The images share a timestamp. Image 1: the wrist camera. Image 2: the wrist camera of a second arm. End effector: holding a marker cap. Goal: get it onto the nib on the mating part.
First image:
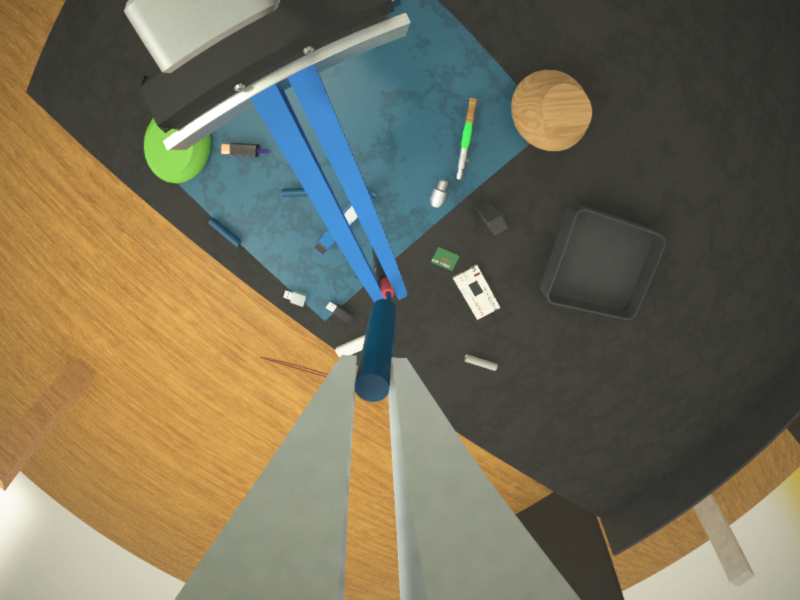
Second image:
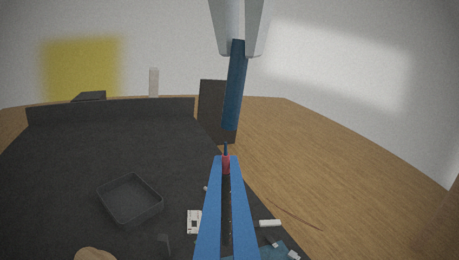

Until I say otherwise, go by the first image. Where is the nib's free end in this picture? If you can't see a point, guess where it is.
[389, 302]
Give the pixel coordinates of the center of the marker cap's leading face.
[384, 310]
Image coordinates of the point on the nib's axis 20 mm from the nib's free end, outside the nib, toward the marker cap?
[393, 320]
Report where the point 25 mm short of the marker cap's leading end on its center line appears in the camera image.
[379, 339]
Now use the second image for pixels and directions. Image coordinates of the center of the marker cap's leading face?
[228, 127]
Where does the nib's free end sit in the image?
[225, 142]
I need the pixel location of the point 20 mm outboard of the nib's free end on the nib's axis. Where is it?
[225, 114]
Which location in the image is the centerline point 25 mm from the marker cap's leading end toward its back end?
[234, 89]
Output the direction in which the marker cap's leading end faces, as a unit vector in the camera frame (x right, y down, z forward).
[-0.13, 0.90, 0.42]
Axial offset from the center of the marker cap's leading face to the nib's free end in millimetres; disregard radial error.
13 mm
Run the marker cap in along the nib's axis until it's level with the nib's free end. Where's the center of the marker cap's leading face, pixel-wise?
[228, 144]
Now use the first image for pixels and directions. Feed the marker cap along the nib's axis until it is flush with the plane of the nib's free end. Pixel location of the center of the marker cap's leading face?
[382, 298]
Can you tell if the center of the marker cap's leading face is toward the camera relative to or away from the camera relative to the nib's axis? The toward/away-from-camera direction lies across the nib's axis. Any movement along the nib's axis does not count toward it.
toward
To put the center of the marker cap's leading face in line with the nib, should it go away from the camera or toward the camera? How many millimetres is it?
2 mm away
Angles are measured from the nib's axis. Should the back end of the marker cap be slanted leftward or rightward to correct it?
It should be slanted rightward.
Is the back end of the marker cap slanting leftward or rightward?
It slants leftward.
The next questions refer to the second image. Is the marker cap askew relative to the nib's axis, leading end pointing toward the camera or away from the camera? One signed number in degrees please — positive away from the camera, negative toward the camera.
1
